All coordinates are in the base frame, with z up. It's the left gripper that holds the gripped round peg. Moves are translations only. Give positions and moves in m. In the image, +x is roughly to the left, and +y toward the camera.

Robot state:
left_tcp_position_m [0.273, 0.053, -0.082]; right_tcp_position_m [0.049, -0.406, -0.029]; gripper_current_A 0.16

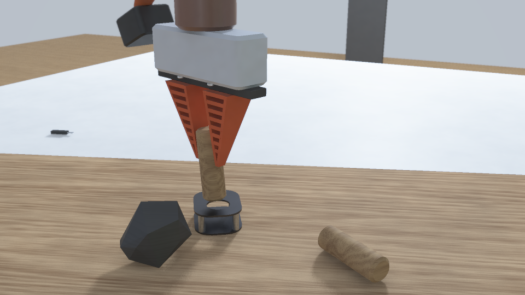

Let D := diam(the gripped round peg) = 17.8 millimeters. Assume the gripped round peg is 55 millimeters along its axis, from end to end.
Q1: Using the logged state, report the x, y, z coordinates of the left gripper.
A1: [0.273, 0.053, -0.082]

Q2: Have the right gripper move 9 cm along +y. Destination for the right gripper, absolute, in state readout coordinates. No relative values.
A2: [0.049, -0.316, -0.029]
